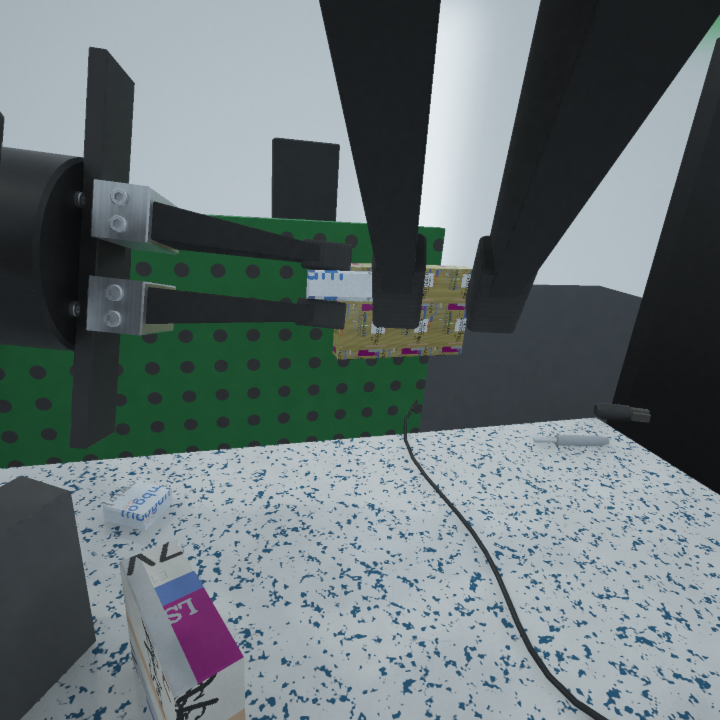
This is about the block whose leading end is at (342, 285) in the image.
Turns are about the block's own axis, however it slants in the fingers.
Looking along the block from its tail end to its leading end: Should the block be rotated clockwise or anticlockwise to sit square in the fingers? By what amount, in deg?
5 degrees anticlockwise
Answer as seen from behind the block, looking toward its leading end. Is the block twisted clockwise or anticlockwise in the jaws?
clockwise
